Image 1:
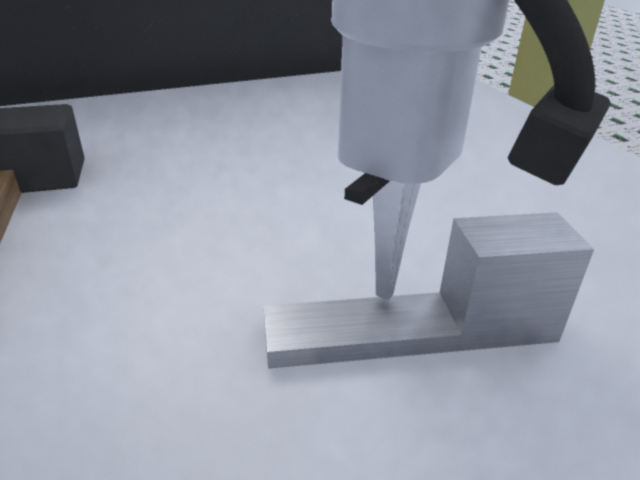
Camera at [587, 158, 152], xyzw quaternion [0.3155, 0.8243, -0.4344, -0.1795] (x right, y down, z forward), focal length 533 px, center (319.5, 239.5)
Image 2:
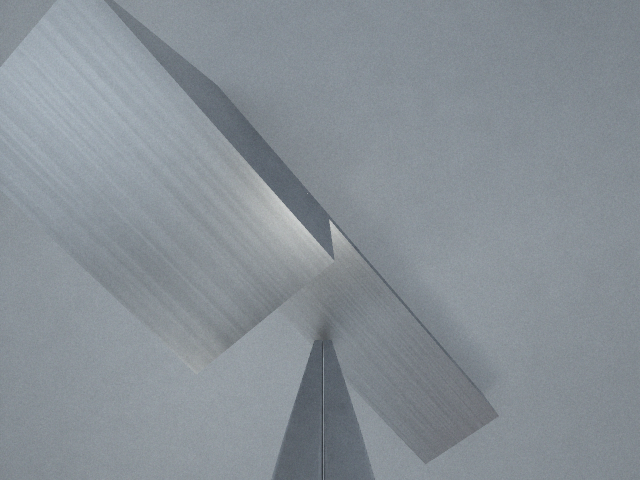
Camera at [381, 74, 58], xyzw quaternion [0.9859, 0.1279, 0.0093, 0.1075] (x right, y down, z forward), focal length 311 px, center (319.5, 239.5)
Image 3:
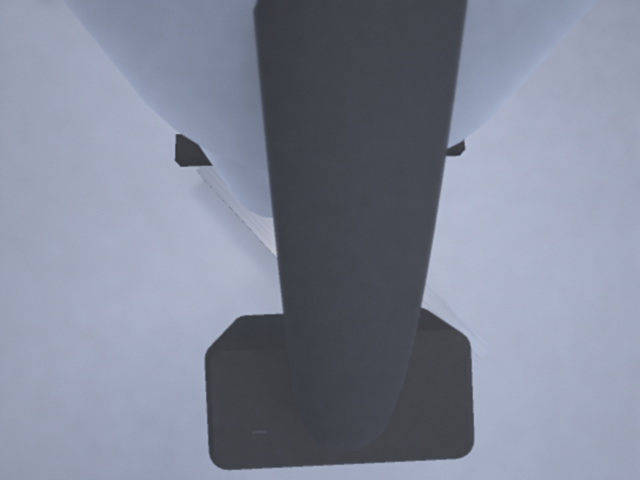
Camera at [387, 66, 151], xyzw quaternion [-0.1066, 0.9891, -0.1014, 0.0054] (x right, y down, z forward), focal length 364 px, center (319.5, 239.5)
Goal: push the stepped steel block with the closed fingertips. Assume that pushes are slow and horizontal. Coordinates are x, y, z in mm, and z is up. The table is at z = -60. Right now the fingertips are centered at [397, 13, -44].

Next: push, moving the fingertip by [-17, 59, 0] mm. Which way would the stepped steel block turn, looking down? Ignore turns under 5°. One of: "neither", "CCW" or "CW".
CCW
